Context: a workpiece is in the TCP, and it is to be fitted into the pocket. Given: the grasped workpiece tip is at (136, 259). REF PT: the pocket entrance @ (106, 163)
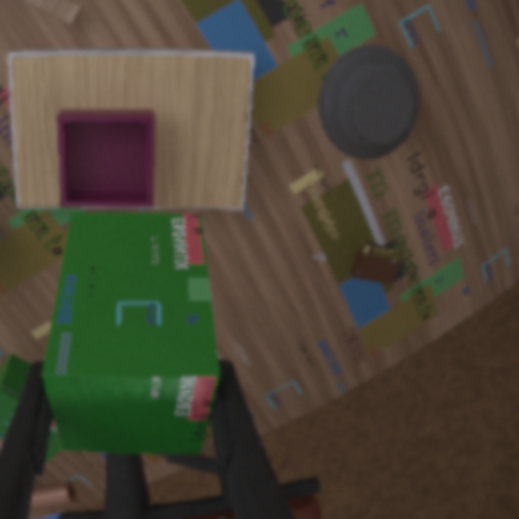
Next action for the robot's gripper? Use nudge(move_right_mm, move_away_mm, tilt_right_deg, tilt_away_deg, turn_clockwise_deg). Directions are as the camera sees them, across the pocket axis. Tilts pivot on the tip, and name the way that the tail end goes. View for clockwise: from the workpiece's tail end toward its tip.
nudge(-12.6, -6.2, 1, -16, 1)

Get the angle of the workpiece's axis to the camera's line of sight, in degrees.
43.0

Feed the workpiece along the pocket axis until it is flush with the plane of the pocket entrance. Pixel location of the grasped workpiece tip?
(133, 177)
